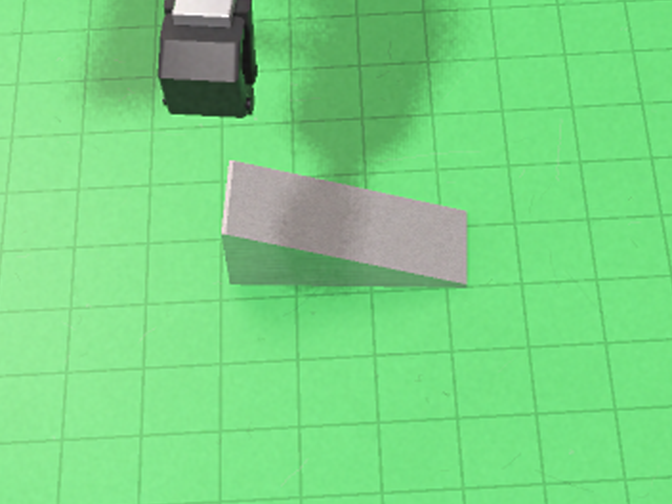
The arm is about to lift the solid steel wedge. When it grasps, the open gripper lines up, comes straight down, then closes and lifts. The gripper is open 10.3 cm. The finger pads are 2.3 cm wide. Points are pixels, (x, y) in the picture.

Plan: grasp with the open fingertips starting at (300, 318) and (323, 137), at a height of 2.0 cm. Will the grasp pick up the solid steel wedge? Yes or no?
Yes
